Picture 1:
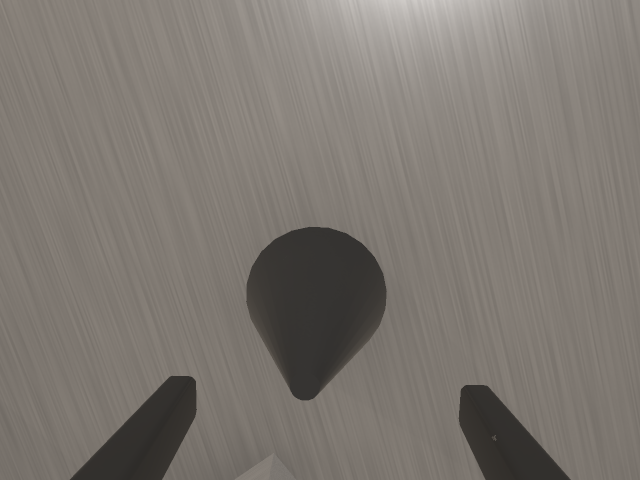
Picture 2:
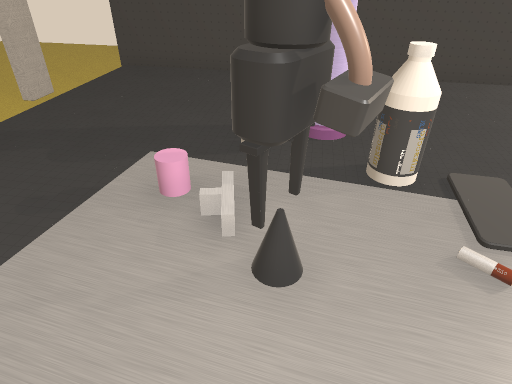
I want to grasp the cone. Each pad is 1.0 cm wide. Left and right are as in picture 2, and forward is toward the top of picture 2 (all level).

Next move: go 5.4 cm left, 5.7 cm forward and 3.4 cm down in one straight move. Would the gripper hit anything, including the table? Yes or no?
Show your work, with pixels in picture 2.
Path of the gripper's tip: [277, 208] to [221, 203]
Height above the table: 7.4 cm to 4.0 cm
Nothing is in the way.
Answer: No
